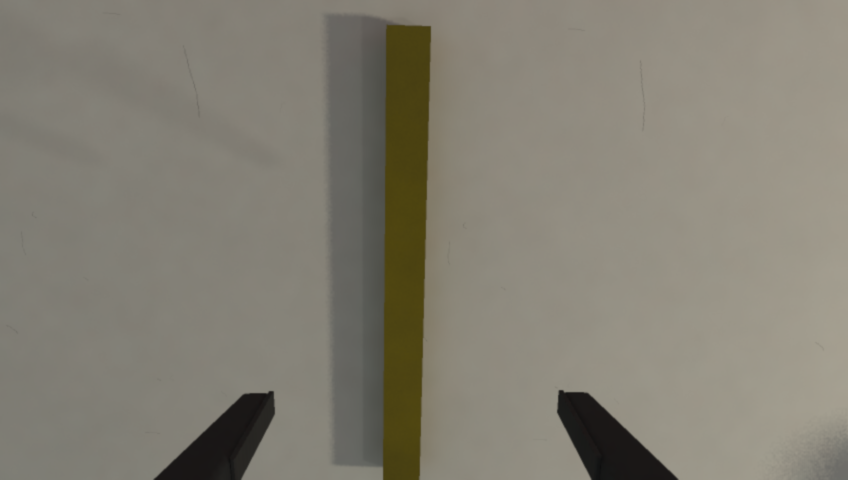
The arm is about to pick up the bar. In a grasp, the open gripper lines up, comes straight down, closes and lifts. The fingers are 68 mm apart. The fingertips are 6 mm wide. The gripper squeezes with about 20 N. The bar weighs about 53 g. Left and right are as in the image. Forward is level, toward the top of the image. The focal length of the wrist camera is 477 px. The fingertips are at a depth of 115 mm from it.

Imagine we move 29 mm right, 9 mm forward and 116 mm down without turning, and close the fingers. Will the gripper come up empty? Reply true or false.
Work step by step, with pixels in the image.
Open fingertips: (406, 253) and (548, 253)
Their height above the table: 8 mm
Way in: a finger hits the bar at (403, 251).
Answer: true

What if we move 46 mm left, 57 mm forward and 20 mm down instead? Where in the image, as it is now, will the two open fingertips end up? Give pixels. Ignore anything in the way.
(103, 158) and (370, 159)
